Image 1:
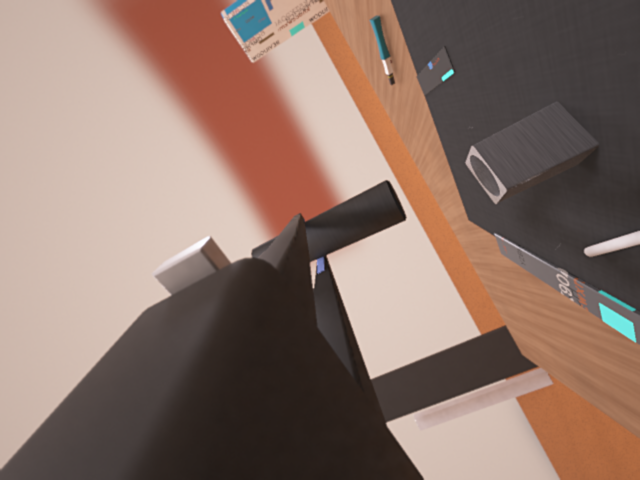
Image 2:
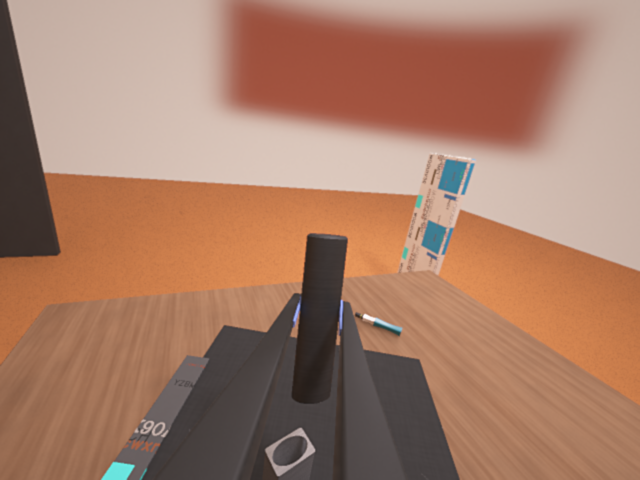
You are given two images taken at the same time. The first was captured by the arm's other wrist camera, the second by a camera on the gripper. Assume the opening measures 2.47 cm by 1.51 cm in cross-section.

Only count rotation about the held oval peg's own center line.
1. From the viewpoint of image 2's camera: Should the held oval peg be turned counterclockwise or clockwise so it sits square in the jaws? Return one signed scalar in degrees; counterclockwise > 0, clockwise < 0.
-19
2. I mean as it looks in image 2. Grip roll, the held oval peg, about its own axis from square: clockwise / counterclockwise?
Counterclockwise
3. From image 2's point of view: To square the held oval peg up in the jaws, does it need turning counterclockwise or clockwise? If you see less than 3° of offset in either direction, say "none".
Clockwise
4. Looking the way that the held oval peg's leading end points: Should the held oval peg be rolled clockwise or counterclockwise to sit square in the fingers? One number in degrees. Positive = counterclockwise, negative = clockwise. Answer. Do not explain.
-19
